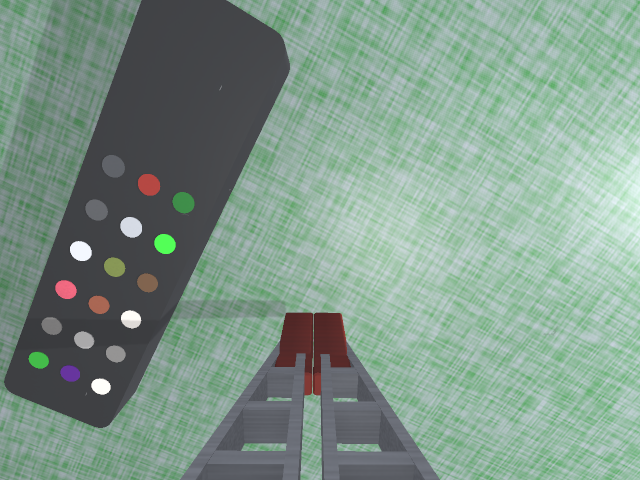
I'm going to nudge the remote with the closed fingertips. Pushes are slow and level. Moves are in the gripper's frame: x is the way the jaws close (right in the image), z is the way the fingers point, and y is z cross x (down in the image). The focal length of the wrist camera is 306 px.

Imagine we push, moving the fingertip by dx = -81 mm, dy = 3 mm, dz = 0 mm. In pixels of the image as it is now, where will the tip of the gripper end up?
[103, 325]

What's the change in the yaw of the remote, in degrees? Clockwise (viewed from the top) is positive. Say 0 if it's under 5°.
20
